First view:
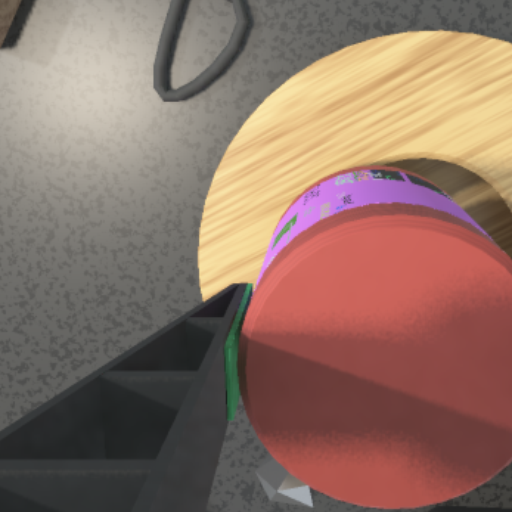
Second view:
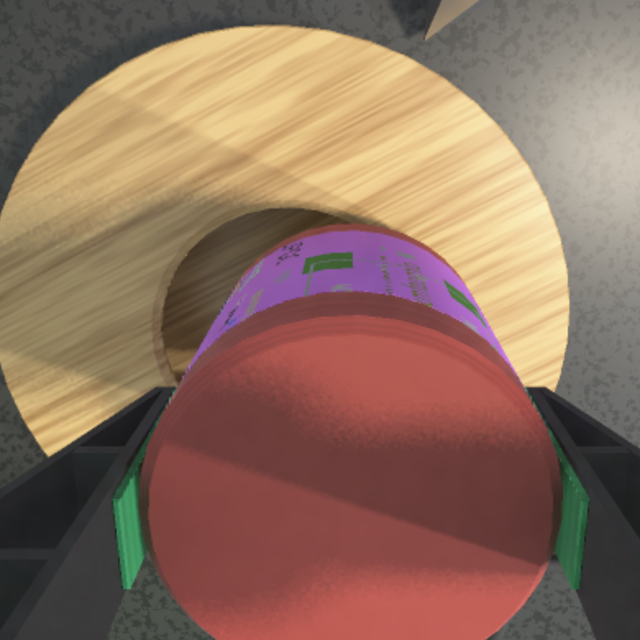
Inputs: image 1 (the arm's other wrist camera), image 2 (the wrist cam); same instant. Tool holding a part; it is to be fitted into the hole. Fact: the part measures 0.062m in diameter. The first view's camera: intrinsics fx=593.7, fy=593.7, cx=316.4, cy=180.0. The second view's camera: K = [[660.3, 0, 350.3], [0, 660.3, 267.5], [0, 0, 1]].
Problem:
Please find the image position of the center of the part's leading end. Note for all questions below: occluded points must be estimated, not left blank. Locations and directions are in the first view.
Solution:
(372, 267)
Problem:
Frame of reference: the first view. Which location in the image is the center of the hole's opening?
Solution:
(418, 261)
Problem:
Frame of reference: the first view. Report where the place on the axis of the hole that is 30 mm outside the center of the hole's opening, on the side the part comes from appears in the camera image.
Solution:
(436, 298)
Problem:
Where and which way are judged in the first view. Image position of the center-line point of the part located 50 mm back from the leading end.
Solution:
(389, 343)
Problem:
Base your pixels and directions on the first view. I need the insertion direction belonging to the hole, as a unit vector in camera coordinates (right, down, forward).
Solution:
[0.02, -0.18, 0.98]
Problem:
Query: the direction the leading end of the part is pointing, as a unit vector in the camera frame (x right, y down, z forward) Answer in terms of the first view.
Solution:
[0.02, -0.18, 0.98]
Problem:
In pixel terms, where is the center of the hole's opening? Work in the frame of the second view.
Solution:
(290, 337)
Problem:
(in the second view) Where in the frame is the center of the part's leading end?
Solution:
(350, 350)
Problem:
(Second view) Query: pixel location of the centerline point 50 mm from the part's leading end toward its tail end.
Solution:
(350, 471)
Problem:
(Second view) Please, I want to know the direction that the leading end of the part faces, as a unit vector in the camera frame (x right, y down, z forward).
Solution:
[0.00, -0.27, 0.96]
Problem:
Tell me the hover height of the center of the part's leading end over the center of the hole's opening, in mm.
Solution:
7.0 mm
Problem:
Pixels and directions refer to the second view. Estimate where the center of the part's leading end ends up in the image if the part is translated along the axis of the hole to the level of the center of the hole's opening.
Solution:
(350, 339)
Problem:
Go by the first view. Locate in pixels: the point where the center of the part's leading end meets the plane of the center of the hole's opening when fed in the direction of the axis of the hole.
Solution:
(370, 260)
